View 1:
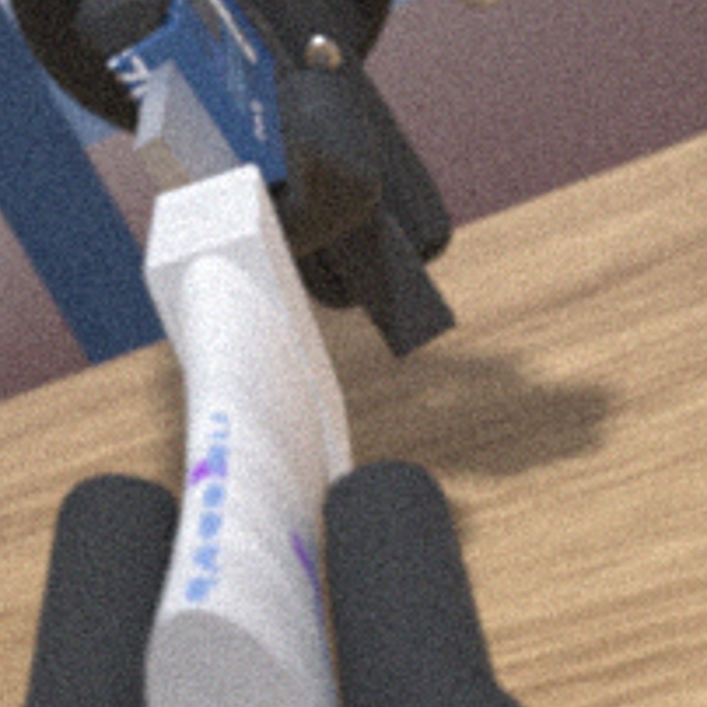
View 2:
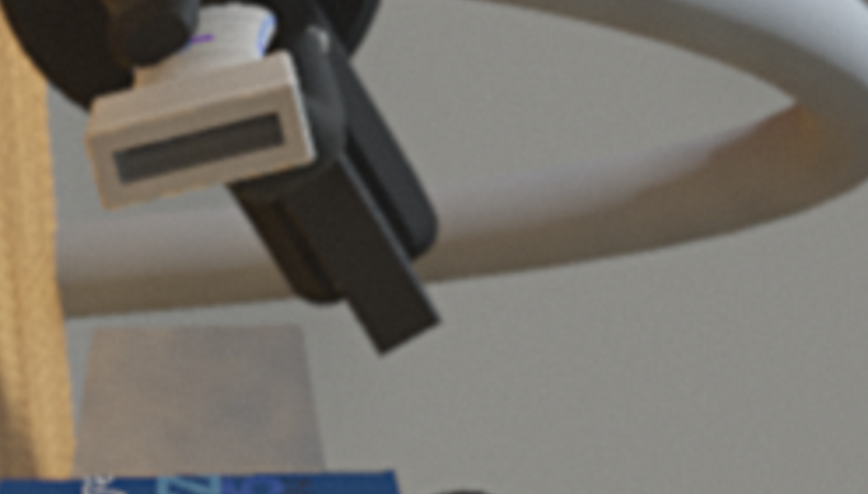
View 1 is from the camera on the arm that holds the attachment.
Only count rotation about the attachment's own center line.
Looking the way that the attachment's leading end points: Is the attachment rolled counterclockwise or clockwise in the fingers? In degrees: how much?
17.3° counterclockwise
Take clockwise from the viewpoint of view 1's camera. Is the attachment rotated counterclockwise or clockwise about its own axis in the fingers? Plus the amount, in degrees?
17.3° counterclockwise
